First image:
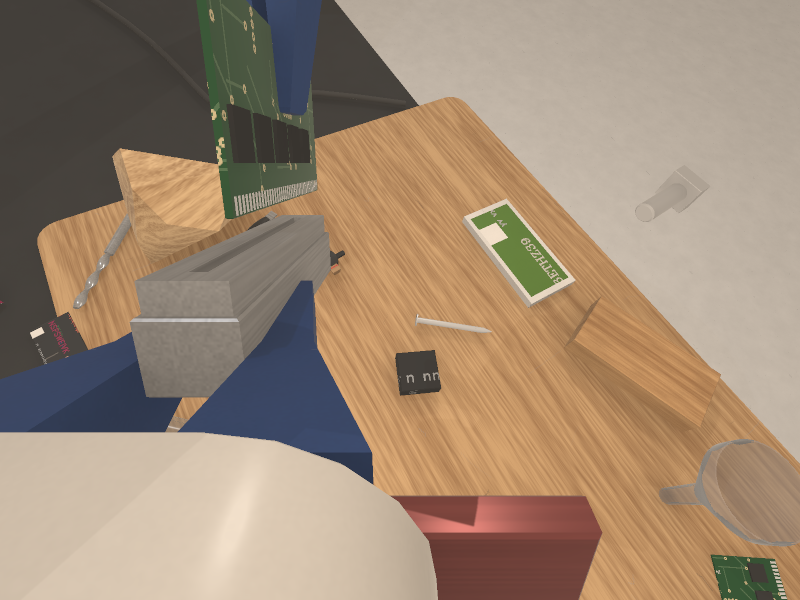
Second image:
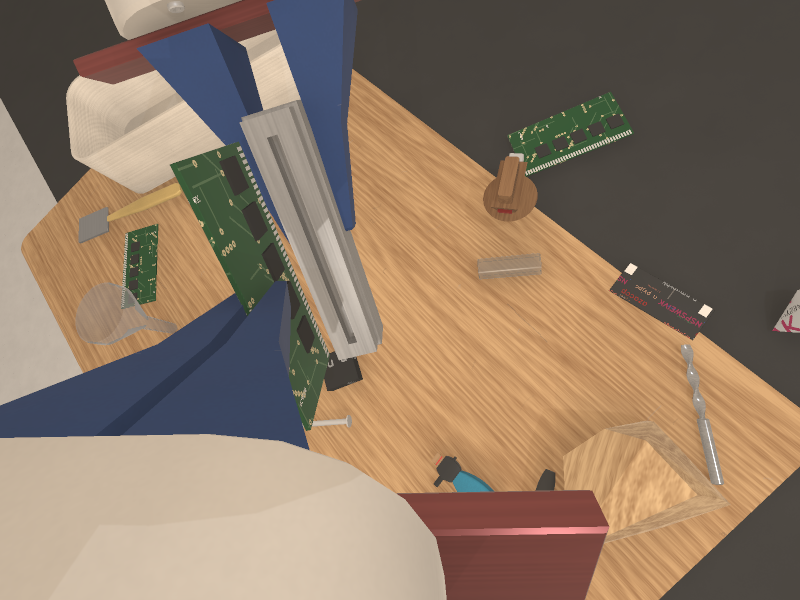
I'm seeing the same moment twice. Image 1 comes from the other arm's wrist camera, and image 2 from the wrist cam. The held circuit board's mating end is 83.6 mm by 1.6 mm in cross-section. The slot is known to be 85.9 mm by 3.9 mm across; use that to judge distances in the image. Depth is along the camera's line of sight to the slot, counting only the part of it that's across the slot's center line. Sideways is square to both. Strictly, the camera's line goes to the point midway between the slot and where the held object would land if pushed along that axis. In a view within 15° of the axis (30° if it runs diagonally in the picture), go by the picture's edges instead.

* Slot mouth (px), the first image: (265, 235)
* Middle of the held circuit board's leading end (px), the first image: (287, 199)
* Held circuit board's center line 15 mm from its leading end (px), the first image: (282, 143)
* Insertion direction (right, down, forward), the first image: [0.00, 0.95, 0.32]
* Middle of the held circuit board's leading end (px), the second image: (288, 261)
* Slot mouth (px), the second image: (317, 252)
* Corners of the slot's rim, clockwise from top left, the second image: (266, 137), (277, 134), (357, 342), (348, 344)
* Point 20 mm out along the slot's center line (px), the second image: (307, 273)
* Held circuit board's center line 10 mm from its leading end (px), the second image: (281, 272)
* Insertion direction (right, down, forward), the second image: [0.00, -0.46, 0.89]
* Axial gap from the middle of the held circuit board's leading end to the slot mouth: 10.6 mm
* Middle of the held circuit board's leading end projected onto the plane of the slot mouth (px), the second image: (294, 251)
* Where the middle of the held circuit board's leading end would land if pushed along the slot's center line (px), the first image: (290, 237)
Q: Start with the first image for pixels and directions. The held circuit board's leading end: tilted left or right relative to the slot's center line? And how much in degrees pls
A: 0 deg
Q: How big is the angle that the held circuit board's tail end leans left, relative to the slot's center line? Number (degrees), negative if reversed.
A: 0
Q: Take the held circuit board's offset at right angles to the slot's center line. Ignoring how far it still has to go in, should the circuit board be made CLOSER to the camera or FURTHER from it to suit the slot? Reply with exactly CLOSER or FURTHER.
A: FURTHER
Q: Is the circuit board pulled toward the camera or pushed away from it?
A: pulled
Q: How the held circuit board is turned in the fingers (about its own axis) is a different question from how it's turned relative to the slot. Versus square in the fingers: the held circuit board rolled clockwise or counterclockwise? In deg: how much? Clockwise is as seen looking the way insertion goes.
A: Counterclockwise, 14 deg
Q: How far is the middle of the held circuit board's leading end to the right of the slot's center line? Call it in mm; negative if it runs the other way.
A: 7.1
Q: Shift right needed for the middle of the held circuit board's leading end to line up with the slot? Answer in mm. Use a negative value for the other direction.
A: -7.1
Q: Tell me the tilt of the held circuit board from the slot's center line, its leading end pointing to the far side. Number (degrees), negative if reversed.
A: 0
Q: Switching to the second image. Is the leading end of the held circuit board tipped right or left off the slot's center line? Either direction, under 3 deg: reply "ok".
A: ok
